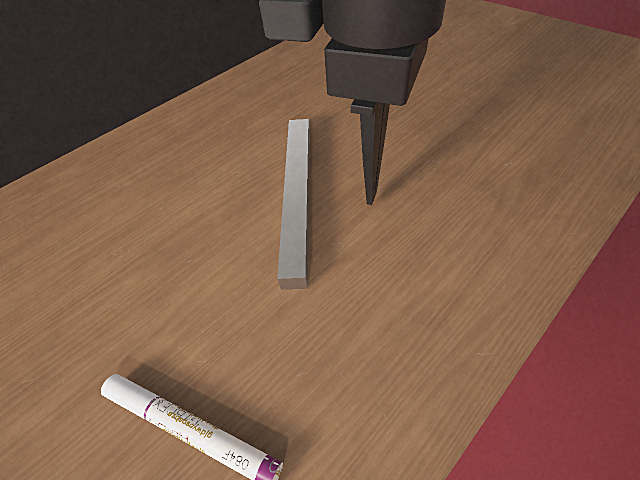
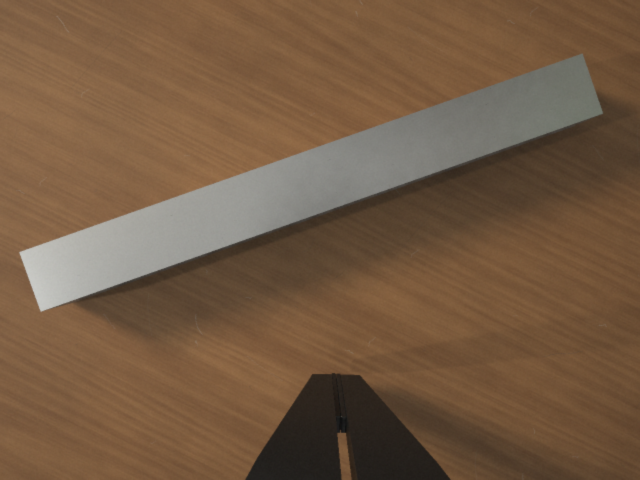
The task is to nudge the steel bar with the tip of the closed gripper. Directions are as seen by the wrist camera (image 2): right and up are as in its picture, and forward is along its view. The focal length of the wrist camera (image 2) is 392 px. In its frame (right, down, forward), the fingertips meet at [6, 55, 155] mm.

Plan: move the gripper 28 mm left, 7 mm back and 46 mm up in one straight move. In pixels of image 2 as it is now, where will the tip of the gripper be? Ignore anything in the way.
[262, 263]

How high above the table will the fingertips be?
14 mm

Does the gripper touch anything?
No

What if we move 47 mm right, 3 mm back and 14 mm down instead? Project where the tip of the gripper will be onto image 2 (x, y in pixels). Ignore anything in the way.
[457, 417]
